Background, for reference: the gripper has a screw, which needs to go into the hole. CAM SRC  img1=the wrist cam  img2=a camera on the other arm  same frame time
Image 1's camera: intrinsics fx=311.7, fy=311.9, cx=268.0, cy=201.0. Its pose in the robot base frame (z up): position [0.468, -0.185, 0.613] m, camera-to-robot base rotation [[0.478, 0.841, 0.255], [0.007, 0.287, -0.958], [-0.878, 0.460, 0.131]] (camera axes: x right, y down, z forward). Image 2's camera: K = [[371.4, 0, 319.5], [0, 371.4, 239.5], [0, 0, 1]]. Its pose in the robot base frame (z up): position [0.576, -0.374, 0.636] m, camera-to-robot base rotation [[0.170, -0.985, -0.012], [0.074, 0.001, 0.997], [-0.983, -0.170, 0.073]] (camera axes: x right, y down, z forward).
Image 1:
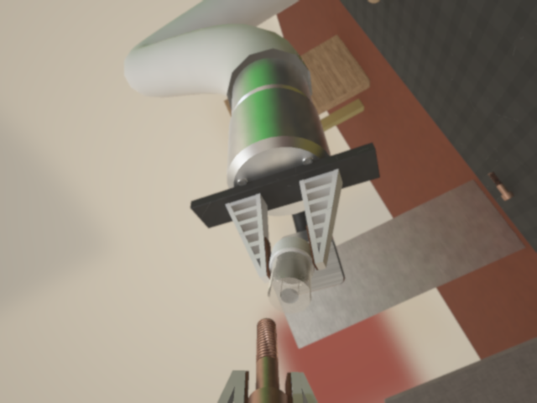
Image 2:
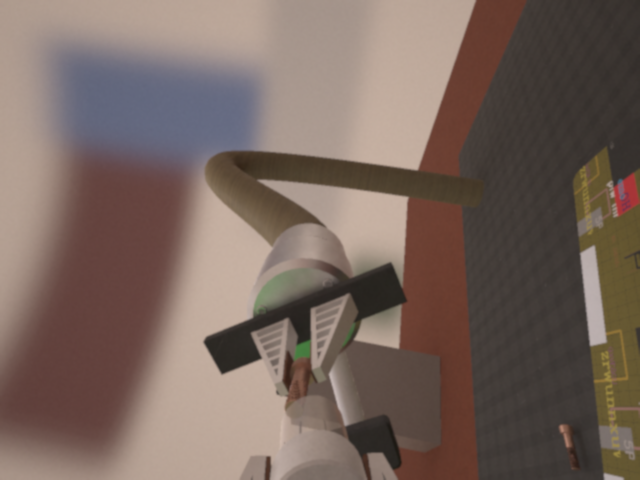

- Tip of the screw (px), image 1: [266, 325]
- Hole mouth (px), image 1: [289, 296]
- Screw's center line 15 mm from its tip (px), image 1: [267, 367]
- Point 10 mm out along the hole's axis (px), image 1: [287, 315]
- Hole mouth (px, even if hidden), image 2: [312, 426]
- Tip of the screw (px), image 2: [293, 409]
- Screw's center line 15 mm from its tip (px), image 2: [299, 386]
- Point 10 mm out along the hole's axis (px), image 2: [310, 406]
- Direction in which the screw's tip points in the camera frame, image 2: [-0.06, 0.08, -1.00]
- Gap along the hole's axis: 18.2 mm
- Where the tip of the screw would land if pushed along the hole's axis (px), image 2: [293, 445]
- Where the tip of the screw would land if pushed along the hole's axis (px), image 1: [272, 287]
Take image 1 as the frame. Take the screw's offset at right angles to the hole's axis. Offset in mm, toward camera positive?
2.5 mm
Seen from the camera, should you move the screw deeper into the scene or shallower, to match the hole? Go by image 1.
Deeper
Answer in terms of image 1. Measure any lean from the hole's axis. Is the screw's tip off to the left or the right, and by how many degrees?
The left, 8°
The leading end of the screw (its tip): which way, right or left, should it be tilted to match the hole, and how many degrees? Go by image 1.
Right, 8°
